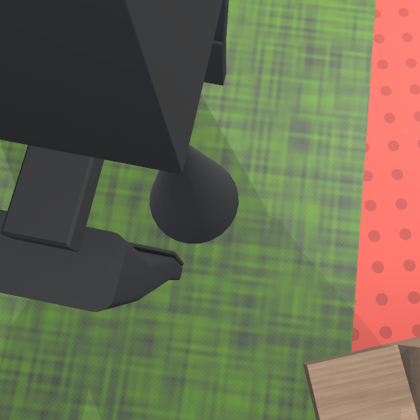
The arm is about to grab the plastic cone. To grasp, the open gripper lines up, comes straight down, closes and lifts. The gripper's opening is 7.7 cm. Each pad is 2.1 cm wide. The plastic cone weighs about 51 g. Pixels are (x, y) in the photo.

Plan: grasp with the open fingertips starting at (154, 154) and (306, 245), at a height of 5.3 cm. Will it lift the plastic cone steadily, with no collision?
Yes
